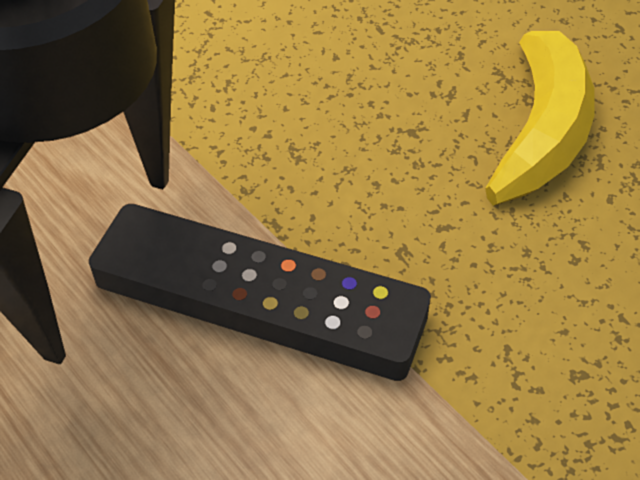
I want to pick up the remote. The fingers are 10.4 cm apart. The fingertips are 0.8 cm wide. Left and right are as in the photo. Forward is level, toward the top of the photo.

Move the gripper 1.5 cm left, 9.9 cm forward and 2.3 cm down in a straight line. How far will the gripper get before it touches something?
All the way
